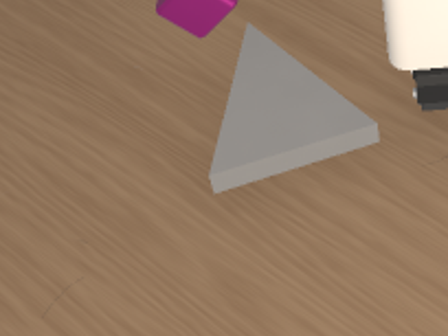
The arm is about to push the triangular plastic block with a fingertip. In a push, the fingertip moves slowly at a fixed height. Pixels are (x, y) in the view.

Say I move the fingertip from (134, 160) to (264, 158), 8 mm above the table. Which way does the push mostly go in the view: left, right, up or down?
right

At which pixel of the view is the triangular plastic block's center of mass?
(279, 111)

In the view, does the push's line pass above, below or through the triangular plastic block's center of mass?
Below it

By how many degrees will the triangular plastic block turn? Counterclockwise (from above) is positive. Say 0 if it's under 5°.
34
